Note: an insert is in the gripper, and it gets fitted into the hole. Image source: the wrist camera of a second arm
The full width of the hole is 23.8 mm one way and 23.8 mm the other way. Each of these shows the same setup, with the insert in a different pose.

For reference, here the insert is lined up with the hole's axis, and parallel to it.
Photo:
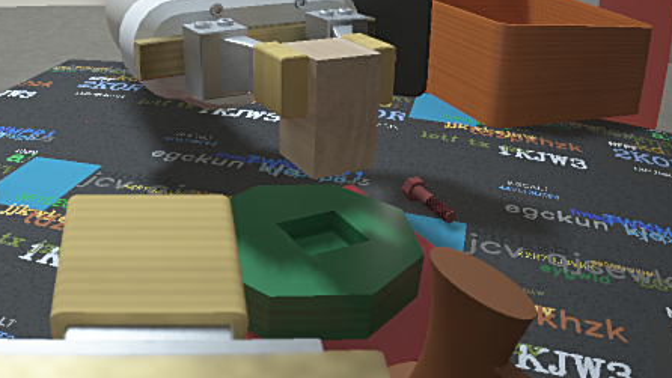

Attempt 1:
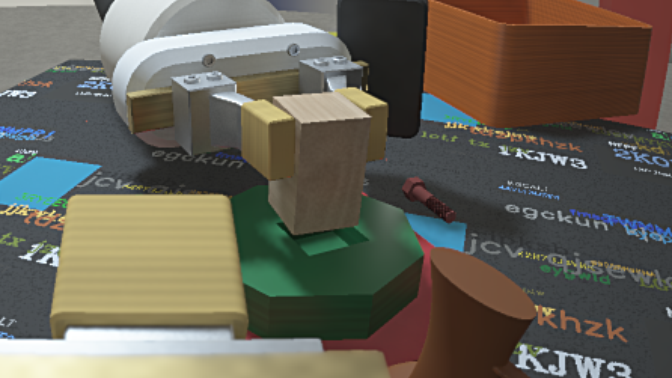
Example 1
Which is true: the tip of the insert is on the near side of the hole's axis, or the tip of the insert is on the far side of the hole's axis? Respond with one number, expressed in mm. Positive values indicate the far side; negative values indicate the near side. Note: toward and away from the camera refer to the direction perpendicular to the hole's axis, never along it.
-5.7
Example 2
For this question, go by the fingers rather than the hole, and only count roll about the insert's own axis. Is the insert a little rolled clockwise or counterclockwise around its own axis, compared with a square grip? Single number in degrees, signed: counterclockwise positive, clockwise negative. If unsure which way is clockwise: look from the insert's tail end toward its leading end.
-6
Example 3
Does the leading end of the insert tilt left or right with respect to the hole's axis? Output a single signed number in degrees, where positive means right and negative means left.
-2
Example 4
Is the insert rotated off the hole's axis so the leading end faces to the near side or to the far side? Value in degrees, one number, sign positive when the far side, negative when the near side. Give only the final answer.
+2
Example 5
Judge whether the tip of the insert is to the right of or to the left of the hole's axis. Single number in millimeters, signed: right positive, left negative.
-3.7
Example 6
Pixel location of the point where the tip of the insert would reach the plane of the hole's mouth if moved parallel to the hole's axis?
(310, 239)

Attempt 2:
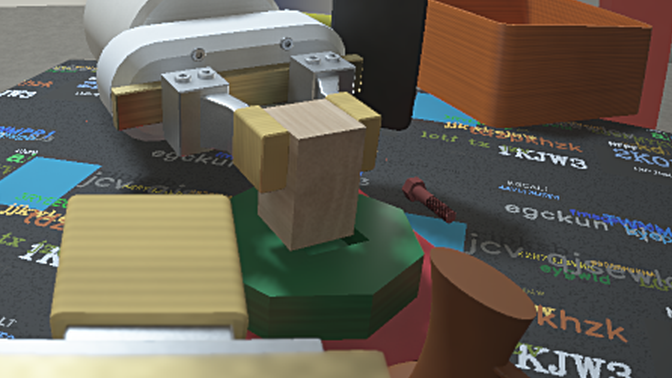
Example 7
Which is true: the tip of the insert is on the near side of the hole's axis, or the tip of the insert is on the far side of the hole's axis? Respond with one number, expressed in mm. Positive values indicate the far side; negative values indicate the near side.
-12.0
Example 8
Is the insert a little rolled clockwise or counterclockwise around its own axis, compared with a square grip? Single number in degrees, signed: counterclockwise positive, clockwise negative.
0
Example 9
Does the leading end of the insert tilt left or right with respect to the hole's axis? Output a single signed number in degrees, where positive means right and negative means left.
-2
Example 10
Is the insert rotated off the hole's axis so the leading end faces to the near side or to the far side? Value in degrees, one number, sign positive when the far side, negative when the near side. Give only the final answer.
+4
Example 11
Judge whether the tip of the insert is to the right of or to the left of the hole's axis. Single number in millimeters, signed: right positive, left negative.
-6.0
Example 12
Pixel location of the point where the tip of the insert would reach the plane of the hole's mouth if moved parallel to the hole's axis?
(303, 248)

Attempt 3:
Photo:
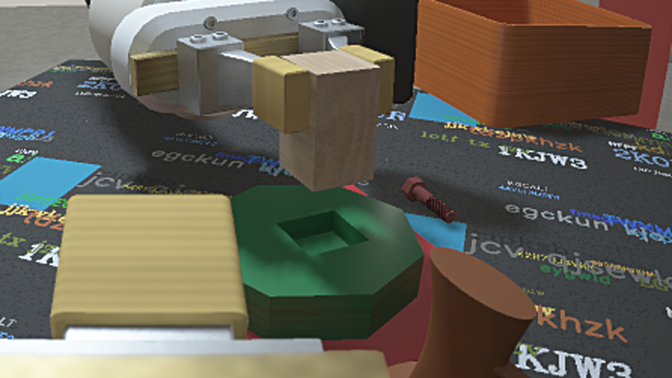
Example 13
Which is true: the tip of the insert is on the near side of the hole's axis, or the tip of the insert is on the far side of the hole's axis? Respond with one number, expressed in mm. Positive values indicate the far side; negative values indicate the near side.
0.0
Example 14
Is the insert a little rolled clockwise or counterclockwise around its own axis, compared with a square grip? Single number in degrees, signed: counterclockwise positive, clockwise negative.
-4
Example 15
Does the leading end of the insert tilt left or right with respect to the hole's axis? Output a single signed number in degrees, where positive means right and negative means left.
0
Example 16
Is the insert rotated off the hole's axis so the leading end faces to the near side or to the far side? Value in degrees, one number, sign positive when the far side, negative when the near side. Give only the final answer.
0
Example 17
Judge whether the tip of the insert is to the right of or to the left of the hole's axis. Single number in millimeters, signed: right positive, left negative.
0.0
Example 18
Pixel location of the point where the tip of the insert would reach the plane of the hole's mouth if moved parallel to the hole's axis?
(322, 231)

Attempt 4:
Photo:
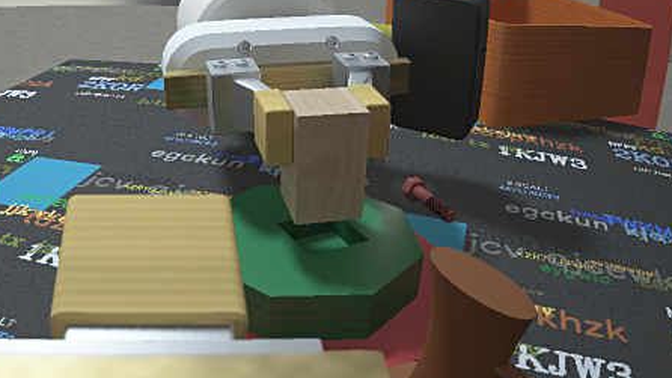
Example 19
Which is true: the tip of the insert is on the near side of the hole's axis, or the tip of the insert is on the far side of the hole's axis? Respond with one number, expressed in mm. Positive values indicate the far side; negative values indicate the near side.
+1.8
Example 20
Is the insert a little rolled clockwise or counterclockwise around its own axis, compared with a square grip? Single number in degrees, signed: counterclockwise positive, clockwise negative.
0
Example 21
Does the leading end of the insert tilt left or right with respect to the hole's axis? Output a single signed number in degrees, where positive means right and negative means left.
0
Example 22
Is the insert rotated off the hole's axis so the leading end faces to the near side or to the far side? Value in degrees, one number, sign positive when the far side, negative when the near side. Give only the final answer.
+2
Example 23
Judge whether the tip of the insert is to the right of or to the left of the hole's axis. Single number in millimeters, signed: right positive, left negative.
-1.3
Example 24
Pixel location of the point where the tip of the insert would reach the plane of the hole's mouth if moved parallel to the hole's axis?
(318, 228)

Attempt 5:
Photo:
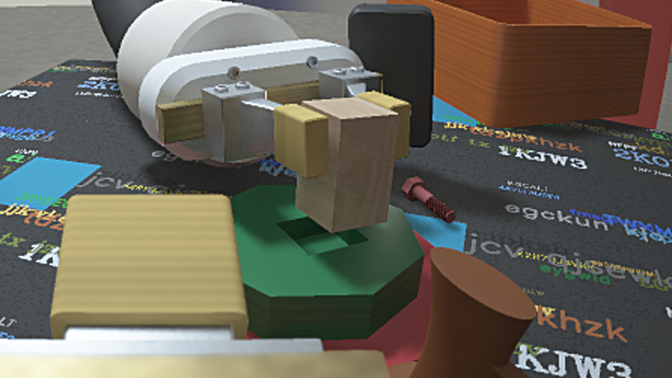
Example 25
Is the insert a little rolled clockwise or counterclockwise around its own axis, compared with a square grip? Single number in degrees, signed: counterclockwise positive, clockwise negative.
0
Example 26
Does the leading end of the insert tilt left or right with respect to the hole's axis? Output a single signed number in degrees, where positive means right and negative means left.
-2
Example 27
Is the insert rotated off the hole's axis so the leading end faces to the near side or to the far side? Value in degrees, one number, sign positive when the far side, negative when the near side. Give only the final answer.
-5
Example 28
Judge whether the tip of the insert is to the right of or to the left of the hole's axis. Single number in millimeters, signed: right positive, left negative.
+5.9
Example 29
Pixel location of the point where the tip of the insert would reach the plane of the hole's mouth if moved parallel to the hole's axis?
(339, 231)

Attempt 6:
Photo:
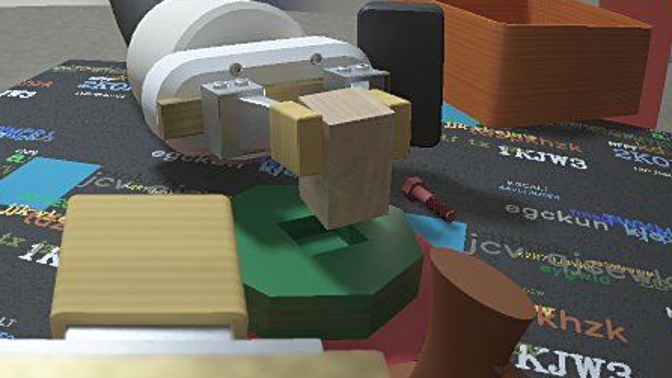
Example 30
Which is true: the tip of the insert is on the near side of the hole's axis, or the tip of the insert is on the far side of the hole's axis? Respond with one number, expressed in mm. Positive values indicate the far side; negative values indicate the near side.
+3.3
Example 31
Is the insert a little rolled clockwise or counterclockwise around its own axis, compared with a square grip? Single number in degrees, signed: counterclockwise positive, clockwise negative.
-4
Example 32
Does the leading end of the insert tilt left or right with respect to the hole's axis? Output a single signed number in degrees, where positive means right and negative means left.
+2
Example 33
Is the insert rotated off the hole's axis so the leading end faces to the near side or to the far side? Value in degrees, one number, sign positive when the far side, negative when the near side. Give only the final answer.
+6
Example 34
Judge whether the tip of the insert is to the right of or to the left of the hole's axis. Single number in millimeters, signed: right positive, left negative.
+6.5
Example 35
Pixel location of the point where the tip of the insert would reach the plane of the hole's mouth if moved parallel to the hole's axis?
(341, 228)

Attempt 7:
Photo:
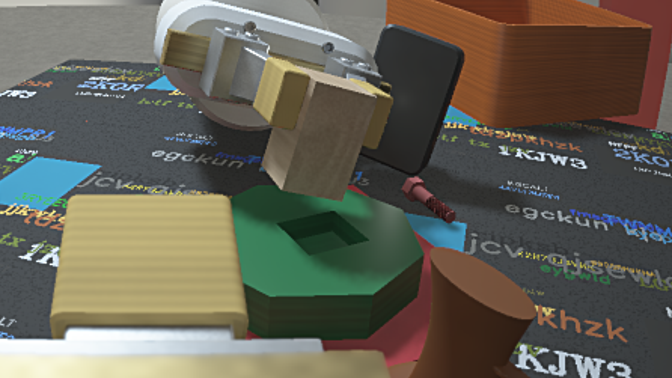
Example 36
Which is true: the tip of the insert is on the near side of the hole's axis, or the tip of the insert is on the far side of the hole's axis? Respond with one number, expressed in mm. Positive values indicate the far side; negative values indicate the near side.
+7.7
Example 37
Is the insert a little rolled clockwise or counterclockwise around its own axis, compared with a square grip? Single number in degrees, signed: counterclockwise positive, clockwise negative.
0
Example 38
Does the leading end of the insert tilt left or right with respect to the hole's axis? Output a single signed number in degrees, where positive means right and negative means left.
-16
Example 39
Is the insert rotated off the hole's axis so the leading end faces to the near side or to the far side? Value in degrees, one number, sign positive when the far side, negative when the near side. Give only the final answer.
-8
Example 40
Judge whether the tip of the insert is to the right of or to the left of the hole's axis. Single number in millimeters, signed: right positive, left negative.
-8.2
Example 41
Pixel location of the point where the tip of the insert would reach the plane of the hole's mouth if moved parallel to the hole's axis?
(299, 219)
